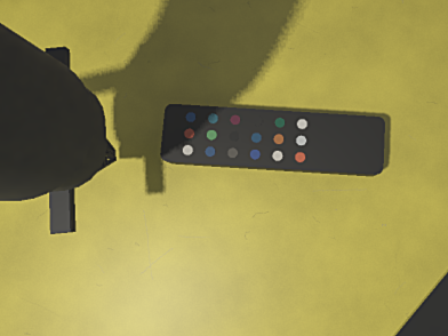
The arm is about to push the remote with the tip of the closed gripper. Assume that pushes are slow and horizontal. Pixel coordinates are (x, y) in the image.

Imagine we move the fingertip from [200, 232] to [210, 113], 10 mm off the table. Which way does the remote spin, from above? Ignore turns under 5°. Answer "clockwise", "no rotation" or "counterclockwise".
clockwise
